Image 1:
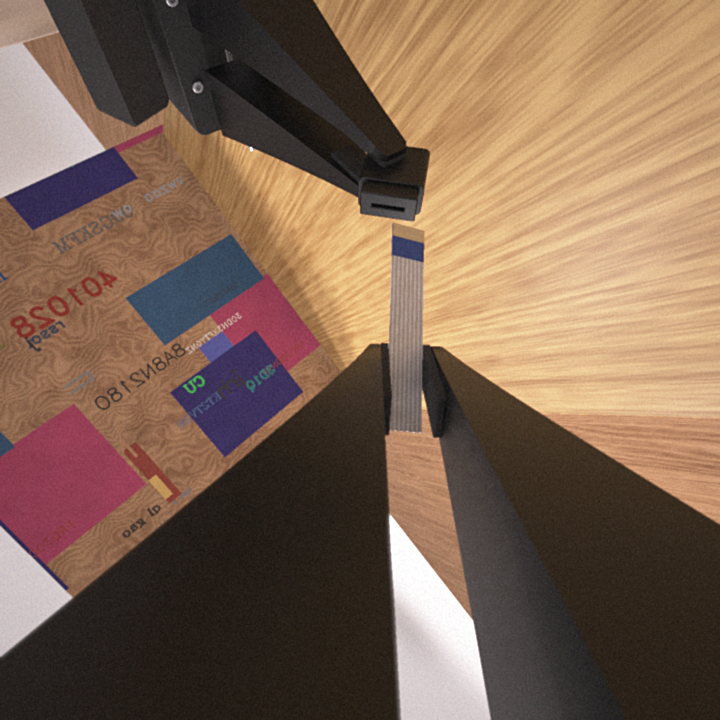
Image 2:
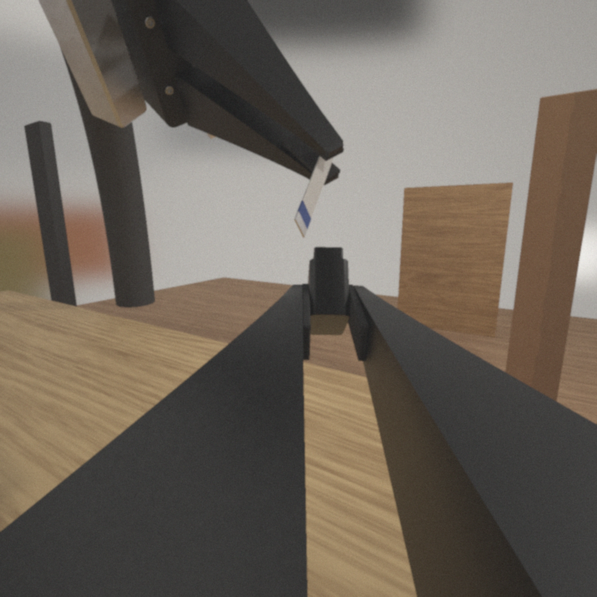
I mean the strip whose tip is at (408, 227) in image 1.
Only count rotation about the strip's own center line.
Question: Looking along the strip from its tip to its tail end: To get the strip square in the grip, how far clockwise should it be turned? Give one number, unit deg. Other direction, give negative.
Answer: +23
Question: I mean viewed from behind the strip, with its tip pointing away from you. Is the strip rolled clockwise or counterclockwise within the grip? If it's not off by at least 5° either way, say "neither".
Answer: clockwise
